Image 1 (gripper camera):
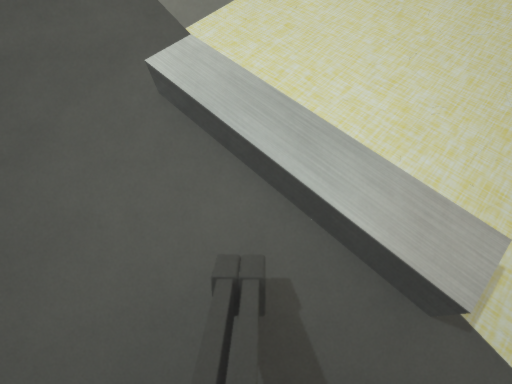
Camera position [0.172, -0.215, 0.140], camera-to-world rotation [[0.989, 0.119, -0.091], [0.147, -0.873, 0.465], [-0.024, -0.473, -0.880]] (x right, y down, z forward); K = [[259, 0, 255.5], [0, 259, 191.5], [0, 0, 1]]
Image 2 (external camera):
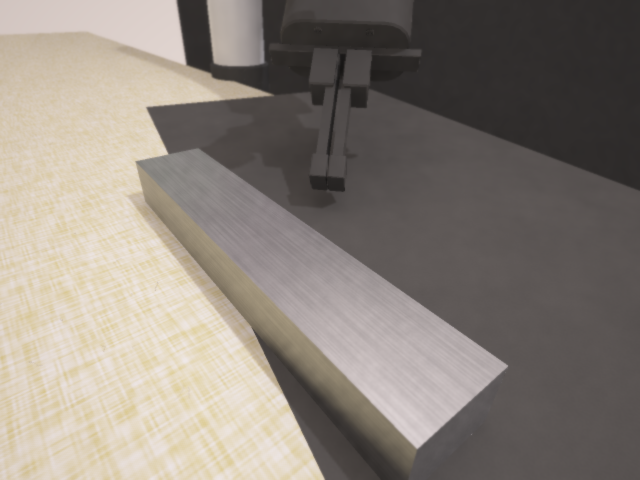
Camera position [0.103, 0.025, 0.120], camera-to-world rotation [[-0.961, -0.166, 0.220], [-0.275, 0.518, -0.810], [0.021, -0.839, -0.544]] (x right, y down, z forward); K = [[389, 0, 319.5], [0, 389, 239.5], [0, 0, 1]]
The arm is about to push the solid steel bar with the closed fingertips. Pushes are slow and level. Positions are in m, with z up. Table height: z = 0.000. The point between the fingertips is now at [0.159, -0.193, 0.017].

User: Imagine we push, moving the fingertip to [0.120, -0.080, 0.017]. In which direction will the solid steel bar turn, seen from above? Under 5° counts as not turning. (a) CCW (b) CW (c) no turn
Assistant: b
